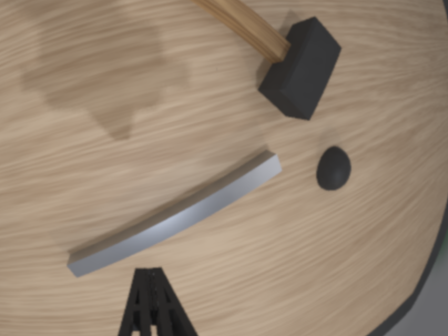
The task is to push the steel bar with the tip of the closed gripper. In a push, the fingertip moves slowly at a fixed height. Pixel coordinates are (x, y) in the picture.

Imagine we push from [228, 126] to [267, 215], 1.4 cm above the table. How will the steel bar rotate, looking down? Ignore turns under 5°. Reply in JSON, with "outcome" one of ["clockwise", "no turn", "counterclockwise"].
{"outcome": "clockwise"}

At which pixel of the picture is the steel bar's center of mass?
[173, 219]
